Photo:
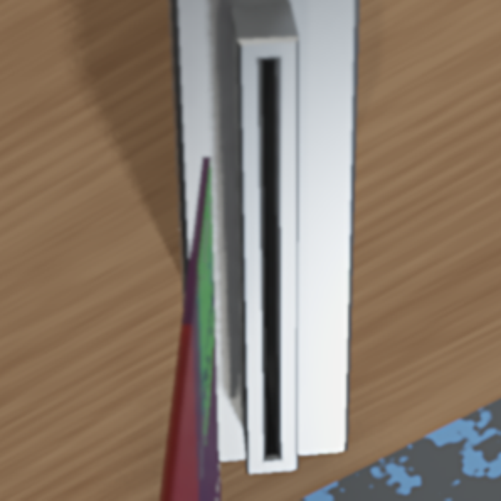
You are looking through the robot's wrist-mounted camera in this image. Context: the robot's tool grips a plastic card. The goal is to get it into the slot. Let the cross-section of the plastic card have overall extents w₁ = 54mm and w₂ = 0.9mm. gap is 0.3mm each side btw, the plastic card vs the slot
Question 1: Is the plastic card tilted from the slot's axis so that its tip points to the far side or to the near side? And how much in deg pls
Far side, 4 degrees
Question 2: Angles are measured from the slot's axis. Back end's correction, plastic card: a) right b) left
a
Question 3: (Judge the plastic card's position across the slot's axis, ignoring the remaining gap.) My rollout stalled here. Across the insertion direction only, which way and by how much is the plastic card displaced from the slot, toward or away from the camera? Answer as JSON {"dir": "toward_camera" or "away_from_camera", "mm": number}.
{"dir": "away_from_camera", "mm": 8.8}
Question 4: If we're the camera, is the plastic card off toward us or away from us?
away from us
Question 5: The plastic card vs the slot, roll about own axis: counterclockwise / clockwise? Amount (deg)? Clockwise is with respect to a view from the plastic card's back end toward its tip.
0 degrees
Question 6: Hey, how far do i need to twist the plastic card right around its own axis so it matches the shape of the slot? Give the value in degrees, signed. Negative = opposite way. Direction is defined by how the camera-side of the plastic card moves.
0
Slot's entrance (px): (270, 276)
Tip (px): (213, 366)
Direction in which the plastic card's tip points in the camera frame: [0.00, -0.42, 0.91]
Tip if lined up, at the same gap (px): (273, 295)
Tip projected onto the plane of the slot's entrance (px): (211, 347)
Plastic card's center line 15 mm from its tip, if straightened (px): (222, 467)
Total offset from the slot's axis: 11.6 mm
